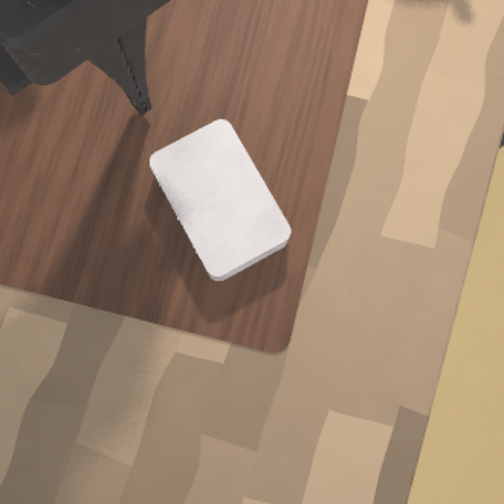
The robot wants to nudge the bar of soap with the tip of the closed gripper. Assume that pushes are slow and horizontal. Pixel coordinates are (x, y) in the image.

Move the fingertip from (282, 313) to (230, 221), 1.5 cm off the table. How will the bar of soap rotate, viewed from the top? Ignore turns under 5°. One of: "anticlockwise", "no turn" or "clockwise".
no turn
